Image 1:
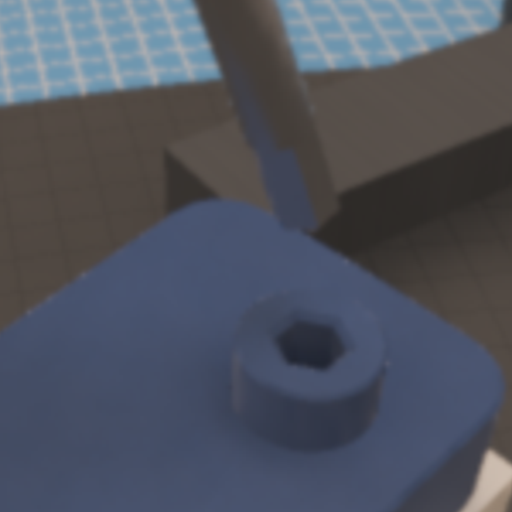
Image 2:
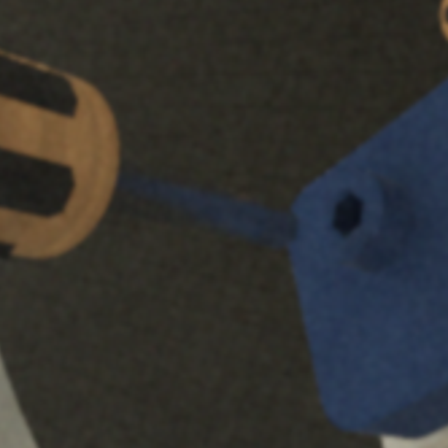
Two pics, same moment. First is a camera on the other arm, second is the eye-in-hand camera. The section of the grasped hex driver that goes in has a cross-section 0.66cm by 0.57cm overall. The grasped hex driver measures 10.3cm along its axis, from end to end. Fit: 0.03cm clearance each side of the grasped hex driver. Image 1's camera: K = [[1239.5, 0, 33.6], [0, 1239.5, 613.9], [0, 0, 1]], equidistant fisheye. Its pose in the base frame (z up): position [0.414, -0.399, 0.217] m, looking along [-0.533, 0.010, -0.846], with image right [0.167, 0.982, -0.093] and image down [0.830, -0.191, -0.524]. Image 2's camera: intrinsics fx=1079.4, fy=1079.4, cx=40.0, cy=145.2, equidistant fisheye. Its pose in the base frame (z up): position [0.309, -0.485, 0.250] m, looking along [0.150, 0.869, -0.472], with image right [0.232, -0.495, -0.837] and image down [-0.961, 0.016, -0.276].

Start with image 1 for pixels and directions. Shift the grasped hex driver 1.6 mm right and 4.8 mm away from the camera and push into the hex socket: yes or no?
No. That move goes the wrong way. Tilt the grasped hex driver's tail end 17.2 degrees right, pivoting on its leading end. Shift the grasped hex driver 1.6 mm right and 4.8 mm towards the camera. Then guide it straight in.
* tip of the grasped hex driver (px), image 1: (307, 212)
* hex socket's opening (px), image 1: (311, 339)
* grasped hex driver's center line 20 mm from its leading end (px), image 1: (247, 37)
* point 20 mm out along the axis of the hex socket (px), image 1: (327, 178)
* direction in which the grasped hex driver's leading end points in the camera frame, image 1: [0.38, 0.51, 0.77]
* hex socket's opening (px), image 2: (344, 213)
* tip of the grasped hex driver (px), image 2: (282, 227)
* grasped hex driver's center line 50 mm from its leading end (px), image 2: (58, 169)
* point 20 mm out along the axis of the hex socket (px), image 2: (251, 180)
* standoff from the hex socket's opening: 12.0 mm
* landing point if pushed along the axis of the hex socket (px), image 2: (336, 245)
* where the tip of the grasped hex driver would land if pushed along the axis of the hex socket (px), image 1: (299, 303)
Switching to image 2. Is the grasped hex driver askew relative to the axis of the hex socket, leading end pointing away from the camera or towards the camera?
away
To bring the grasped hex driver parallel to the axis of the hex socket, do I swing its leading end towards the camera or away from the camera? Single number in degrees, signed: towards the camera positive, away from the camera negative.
17.3
